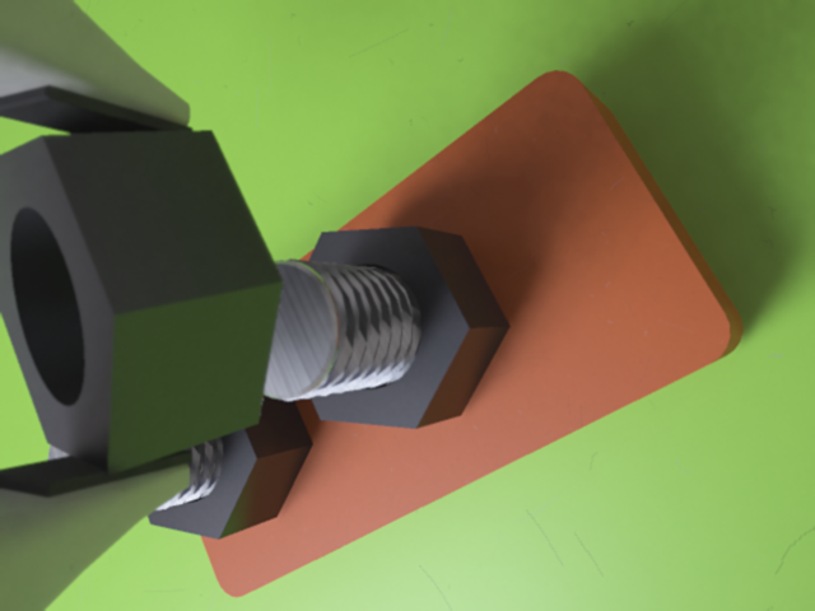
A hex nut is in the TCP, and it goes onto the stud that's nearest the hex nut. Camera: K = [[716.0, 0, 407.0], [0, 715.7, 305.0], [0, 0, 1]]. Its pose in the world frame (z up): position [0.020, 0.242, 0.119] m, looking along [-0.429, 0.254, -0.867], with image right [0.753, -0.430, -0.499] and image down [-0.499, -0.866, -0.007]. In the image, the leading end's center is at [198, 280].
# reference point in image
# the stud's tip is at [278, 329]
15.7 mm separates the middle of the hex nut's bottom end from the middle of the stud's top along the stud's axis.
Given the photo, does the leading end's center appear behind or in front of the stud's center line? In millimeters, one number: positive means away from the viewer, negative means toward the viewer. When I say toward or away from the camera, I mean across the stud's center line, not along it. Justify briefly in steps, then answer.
Leading end at [198, 280], stud at [278, 329]
Gap along the axis ≈ 15.7 mm
Pushed straight on, it lands at [284, 284]
Its miss has a component of 6.3 px toward the viewer
Scale that way ≈ 5.69 px/mm
Offset = 6.3 / 5.69 = 1.1 mm
Final answer: -1.1
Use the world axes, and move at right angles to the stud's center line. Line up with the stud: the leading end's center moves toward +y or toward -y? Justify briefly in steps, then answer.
Move toward the bottom of the picture ≈ 6.1 mm, along [-0.50, -0.86, 0.00]
Move away from the viewer ≈ 1.1 mm, along [-0.86, 0.50, 0.00]
y: 6.1 × -0.86 + 1.1 × 0.5 = -4.7 mm
Final answer: -y
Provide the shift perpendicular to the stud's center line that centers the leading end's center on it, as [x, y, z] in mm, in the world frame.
[-4.0, -4.7, 0.0]
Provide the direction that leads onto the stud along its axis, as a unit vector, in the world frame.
[0.00, 0.00, -1.00]
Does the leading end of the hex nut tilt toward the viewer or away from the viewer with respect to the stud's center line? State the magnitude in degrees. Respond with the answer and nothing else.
toward, 17°
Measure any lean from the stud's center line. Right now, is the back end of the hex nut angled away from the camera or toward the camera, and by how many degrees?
Away from the camera, 17 degrees
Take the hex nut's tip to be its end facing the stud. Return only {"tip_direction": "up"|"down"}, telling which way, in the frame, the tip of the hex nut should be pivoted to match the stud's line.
{"tip_direction": "down"}
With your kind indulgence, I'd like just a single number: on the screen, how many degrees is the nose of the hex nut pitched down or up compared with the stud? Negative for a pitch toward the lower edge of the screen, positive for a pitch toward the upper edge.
+11°
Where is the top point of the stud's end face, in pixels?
[278, 263]
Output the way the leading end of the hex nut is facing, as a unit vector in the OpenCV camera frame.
[0.72, -0.19, 0.67]
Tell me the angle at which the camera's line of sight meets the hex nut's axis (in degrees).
64°
